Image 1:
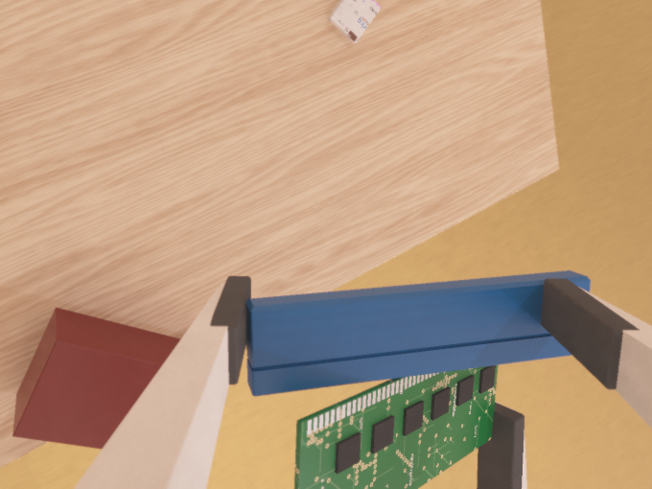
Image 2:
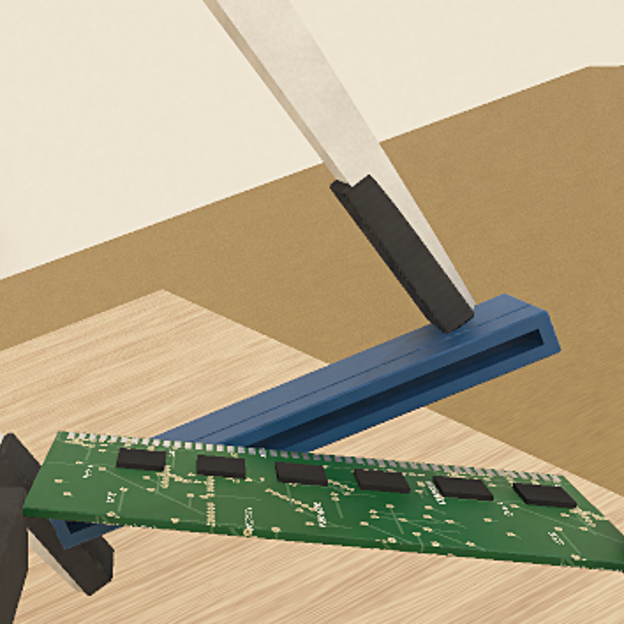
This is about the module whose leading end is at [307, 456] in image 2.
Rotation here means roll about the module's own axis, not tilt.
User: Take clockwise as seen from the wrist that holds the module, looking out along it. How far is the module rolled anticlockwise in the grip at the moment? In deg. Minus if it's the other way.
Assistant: -4
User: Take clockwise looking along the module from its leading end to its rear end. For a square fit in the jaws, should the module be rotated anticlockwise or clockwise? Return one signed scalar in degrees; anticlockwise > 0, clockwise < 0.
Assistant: -4
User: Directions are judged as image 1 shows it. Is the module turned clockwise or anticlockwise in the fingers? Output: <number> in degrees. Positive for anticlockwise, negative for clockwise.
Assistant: +4
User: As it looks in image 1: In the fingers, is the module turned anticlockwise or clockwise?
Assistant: anticlockwise
